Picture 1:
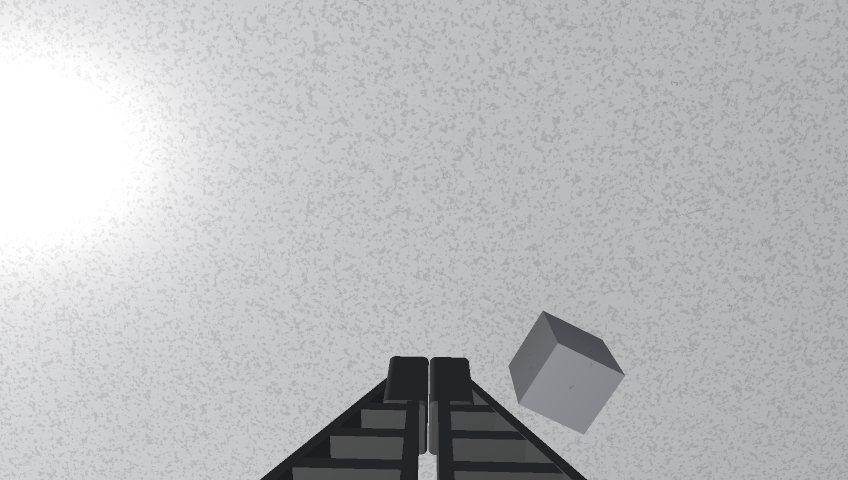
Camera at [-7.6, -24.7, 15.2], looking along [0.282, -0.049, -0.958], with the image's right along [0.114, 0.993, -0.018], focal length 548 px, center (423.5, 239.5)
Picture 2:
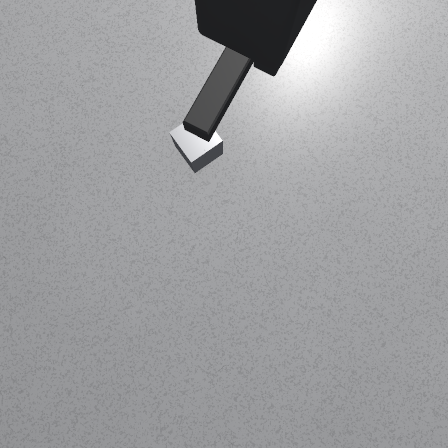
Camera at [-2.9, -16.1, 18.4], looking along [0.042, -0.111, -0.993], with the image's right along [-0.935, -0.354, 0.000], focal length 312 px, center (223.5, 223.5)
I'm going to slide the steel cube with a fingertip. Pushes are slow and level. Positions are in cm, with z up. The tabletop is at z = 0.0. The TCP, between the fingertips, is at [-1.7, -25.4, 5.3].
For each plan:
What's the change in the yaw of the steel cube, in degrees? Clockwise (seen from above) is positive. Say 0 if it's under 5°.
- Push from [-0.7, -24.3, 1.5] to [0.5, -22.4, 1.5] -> 0
